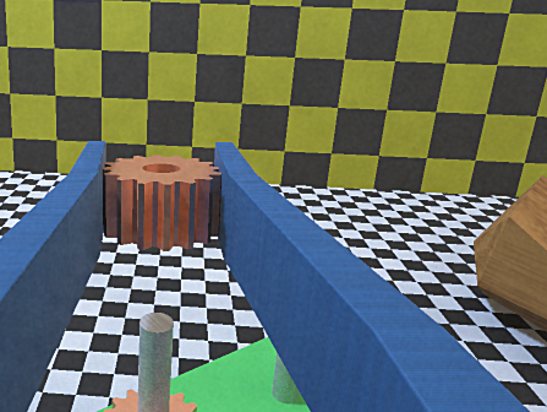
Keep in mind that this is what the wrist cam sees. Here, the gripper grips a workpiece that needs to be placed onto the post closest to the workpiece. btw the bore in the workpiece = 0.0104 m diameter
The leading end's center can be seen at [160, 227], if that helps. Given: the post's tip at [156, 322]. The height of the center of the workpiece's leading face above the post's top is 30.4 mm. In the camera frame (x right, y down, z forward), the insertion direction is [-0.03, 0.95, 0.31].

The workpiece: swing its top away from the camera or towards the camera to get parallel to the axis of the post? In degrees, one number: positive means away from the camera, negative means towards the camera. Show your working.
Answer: Leading end at [160, 227]
10 mm back along its center line: [160, 193]
If it were straight, that would be at [161, 194]
The difference has a component of 1.1 px away from the camera
At about 1.34 px/mm, that's 1.1 / 1.34 = 0.8 mm
Its top leans asin(0.8 / 10) = 5° that way, so its leading end points towards the camera
Final answer: -5
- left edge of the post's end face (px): [139, 321]
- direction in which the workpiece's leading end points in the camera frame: [-0.01, 0.97, 0.23]
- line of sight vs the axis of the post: 55°
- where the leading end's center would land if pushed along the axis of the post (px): [156, 322]
